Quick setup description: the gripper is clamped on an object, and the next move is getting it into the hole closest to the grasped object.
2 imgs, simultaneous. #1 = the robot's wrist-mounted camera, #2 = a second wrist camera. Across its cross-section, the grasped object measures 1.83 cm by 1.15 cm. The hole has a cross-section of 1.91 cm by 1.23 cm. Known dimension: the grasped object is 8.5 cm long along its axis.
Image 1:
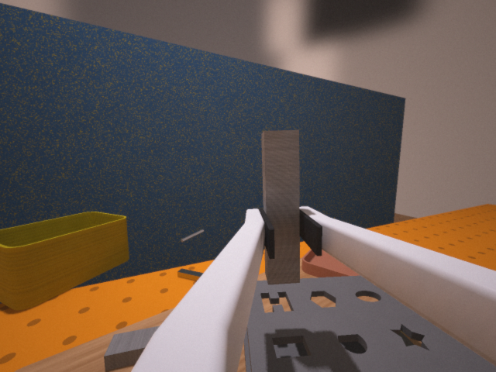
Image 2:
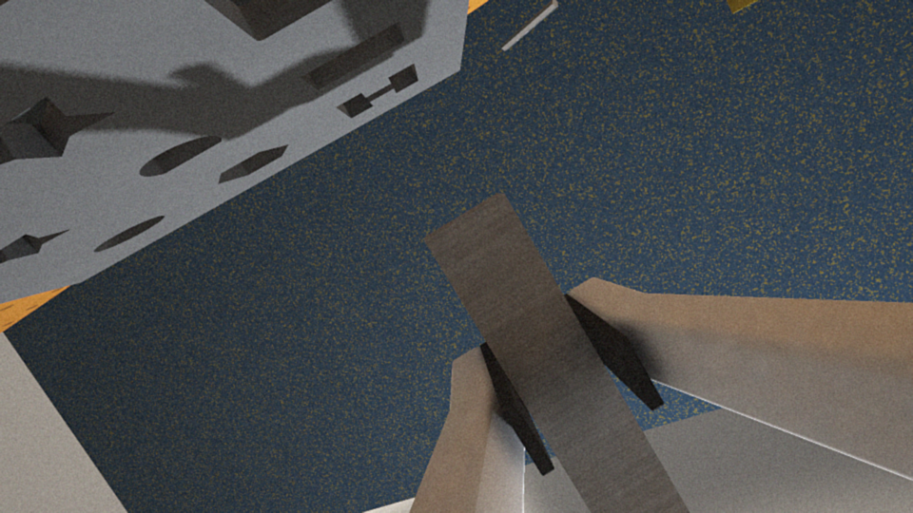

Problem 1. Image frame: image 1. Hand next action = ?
Tilt the object's back end 2.3° right, pivoting on its tip. Turn it 2.0° counterclockwise, as seen from its back end. Move the object 6.3 mm right and 9.1 mm to the near side. Then slide it straight in.
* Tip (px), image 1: [281, 278]
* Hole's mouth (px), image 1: [290, 346]
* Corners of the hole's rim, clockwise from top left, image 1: [271, 337], [303, 335], [311, 355], [276, 358]
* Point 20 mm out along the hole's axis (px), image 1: [291, 313]
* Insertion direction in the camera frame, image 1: [0.00, 0.99, 0.12]
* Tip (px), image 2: [462, 216]
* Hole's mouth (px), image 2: [355, 58]
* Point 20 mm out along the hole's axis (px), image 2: [410, 157]
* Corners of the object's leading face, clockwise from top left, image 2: [425, 236], [496, 193], [504, 193], [424, 241]
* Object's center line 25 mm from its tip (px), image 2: [522, 316]
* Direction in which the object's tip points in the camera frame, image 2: [-0.51, -0.85, -0.13]
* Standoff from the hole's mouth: 34.9 mm
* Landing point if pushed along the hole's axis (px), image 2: [379, 62]
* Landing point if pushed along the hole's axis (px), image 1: [280, 331]
